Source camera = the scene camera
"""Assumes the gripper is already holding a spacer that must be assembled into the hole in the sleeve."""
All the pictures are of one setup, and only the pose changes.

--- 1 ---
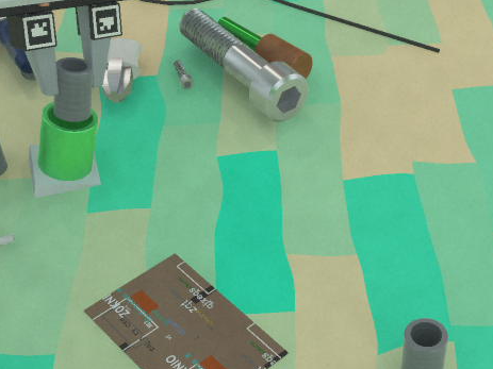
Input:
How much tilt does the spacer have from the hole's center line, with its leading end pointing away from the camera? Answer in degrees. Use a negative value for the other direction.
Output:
-6
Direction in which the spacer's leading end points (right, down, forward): [-0.19, 0.79, 0.58]

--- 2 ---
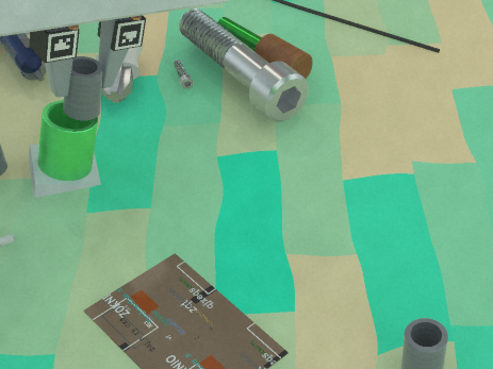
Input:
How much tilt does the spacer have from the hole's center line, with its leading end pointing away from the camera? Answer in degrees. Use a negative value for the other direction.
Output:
2
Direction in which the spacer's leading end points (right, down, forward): [-0.22, 0.70, 0.67]

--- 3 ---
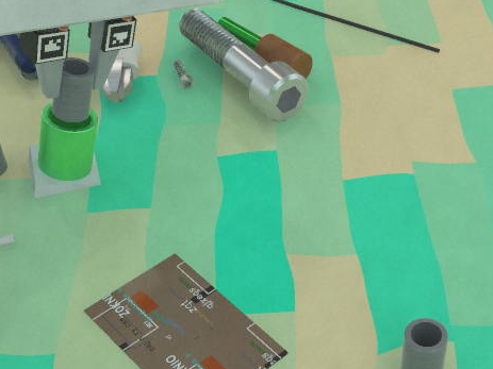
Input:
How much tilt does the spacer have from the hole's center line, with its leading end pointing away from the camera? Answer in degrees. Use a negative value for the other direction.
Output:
0
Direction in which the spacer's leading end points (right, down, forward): [-0.27, 0.73, 0.63]

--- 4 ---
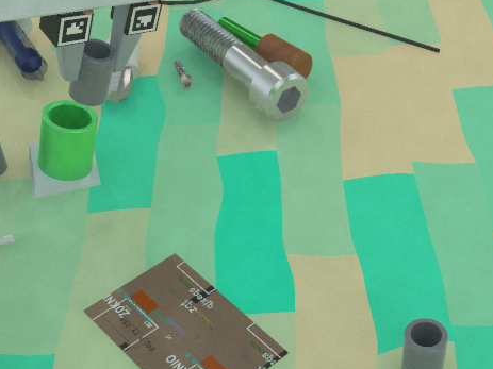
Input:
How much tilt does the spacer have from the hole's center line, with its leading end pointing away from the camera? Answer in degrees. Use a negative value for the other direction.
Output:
5
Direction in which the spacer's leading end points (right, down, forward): [-0.33, 0.66, 0.67]

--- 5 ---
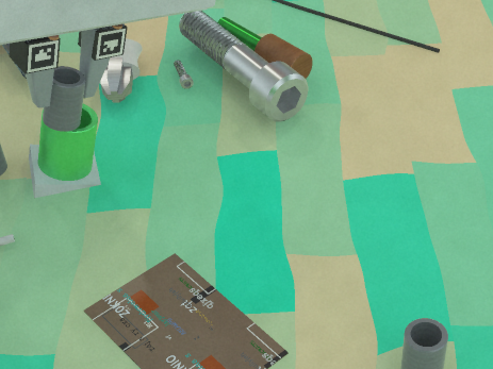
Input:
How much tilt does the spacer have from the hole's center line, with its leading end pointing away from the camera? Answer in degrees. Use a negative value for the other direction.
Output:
0
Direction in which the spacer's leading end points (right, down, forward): [-0.28, 0.72, 0.64]

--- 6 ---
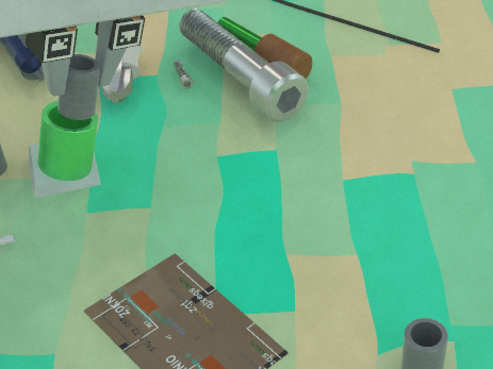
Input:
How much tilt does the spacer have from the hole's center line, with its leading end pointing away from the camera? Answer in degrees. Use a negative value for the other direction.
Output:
-3
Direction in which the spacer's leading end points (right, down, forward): [-0.24, 0.76, 0.60]

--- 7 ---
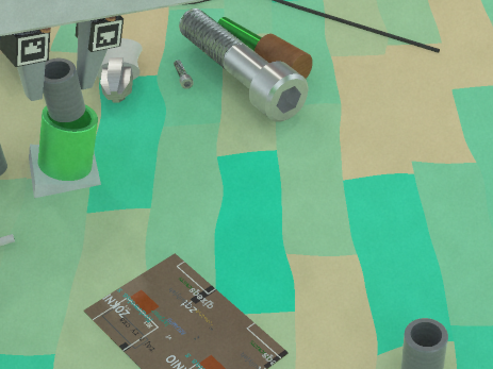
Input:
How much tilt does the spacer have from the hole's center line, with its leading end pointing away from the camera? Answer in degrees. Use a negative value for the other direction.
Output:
9
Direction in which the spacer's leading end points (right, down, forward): [-0.04, 0.61, 0.79]

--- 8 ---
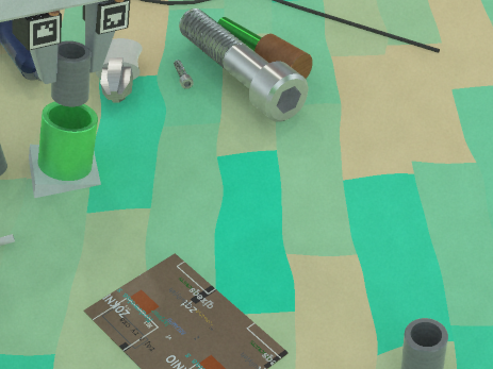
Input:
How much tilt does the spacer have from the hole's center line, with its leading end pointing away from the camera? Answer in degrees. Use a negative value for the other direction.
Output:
2
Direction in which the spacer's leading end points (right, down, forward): [-0.22, 0.70, 0.68]
